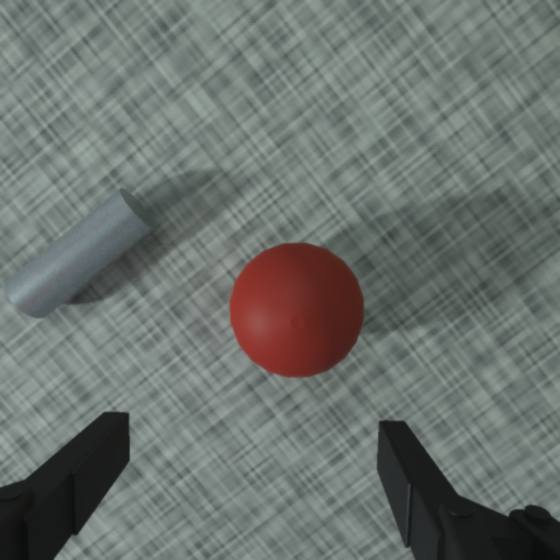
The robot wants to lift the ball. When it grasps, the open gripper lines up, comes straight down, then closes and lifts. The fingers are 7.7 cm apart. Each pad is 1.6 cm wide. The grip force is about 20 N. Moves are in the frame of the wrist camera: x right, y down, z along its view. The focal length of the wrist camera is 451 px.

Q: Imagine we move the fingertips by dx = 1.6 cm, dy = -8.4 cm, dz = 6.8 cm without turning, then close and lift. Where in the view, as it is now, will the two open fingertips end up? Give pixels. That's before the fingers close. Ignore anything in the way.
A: (214, 203) and (381, 207)

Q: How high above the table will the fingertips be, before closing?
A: 3.4 cm

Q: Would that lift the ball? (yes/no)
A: no

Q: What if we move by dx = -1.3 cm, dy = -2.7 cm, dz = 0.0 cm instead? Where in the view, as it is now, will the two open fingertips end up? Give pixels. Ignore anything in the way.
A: (89, 349) and (336, 356)

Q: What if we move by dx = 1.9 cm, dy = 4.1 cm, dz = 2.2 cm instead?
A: (203, 528) and (418, 536)
